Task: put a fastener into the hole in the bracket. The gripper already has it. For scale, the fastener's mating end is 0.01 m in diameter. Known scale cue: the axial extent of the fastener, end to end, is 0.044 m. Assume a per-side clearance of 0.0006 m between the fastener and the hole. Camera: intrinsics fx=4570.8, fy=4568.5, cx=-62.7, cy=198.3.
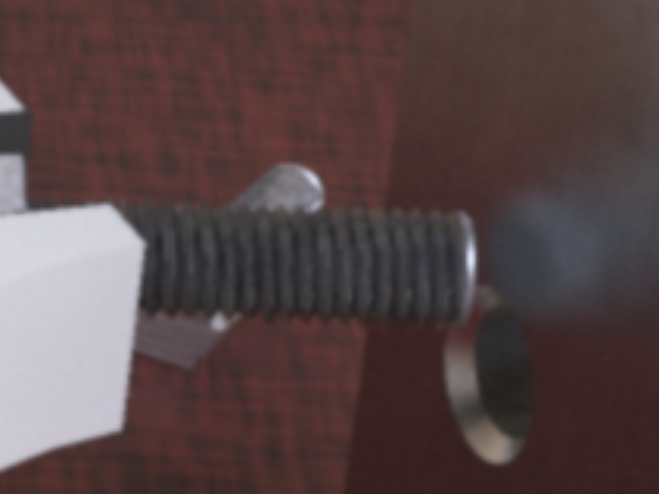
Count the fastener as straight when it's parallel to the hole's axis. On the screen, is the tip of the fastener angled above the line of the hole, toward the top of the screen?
No

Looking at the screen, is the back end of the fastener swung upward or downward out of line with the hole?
upward

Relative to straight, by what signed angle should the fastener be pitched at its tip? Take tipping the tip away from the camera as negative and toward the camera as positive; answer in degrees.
-16°

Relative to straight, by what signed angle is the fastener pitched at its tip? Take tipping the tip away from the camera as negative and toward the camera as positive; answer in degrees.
+16°

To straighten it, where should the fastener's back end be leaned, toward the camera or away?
It should be leaned toward the camera.

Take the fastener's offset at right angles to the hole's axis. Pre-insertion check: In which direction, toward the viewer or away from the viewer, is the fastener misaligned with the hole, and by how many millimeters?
Toward the viewer, 3.4 mm

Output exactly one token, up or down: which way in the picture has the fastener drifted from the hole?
up
